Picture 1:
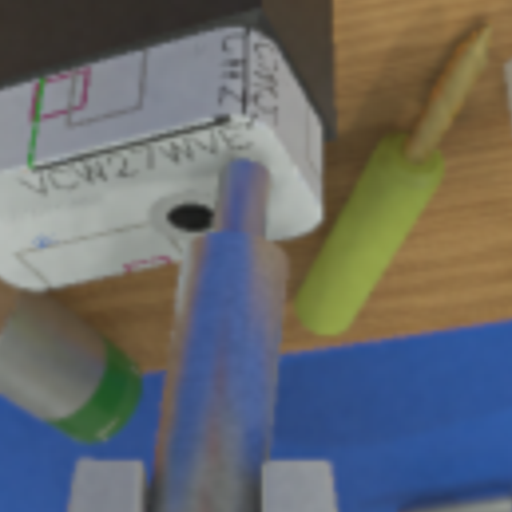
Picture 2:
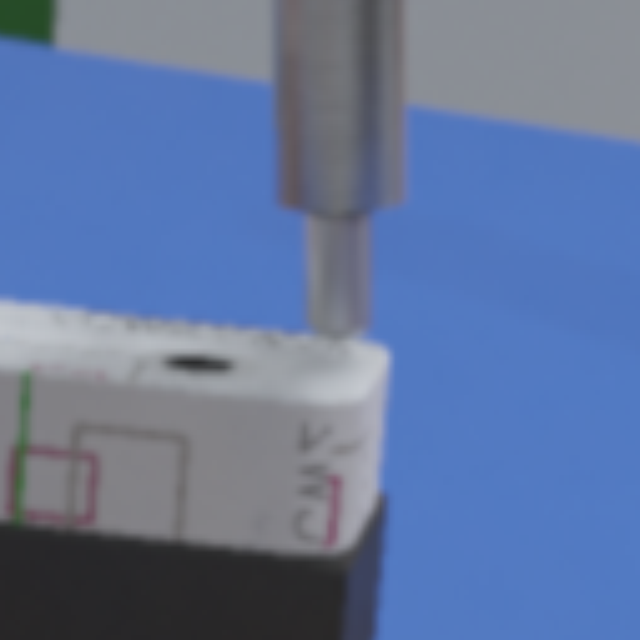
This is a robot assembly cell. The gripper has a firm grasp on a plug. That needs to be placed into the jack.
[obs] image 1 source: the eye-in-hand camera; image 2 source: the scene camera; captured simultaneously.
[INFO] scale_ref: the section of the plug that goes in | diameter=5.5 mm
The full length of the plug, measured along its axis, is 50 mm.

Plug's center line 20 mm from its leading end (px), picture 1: (225, 339)
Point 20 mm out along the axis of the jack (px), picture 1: (184, 375)
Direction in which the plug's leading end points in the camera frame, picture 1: [0.08, -0.86, 0.51]
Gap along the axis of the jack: 1.7 mm
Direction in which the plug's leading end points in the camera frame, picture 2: [0.04, 0.95, 0.30]
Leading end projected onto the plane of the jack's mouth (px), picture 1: (246, 155)
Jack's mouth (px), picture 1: (192, 217)
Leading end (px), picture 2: (340, 334)
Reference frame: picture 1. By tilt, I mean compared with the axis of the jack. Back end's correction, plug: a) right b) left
a
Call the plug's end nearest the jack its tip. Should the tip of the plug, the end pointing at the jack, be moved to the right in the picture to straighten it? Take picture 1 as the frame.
No
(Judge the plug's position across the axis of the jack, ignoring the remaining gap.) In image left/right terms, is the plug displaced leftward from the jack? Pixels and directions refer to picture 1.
No
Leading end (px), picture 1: (246, 168)
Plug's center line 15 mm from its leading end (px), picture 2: (339, 152)
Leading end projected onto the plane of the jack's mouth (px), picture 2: (338, 354)
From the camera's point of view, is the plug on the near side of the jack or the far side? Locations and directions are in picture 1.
The near side.
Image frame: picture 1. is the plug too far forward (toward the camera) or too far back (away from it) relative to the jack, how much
too far forward, 11.9 mm
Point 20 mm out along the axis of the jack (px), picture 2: (216, 118)
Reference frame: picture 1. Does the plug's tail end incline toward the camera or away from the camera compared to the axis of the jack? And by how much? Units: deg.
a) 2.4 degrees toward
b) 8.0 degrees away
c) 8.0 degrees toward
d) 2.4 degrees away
d
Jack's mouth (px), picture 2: (198, 364)
